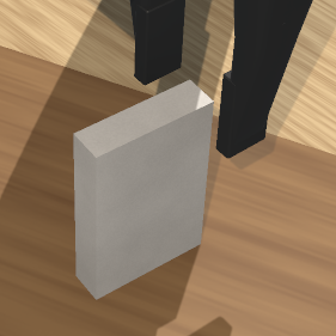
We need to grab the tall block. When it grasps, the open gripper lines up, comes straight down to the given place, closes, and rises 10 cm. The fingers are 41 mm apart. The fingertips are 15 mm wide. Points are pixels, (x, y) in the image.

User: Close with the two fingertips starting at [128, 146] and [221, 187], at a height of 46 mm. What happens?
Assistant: It's held firmly, and lifts cleanly.
